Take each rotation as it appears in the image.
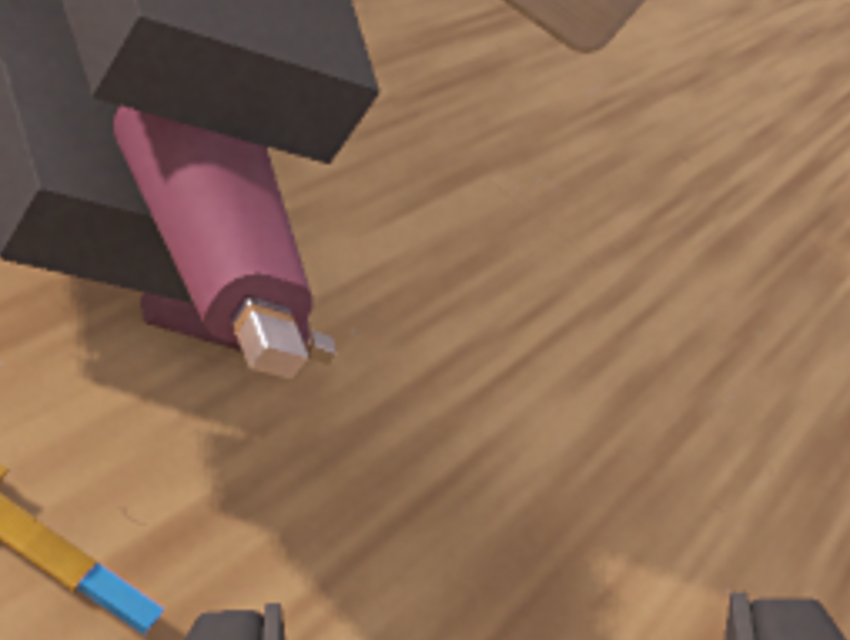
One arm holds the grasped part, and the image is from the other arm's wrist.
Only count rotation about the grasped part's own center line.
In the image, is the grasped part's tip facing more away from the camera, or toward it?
Toward
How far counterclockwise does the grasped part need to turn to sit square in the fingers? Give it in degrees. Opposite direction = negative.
3
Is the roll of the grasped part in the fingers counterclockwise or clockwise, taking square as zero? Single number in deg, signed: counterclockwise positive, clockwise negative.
-3
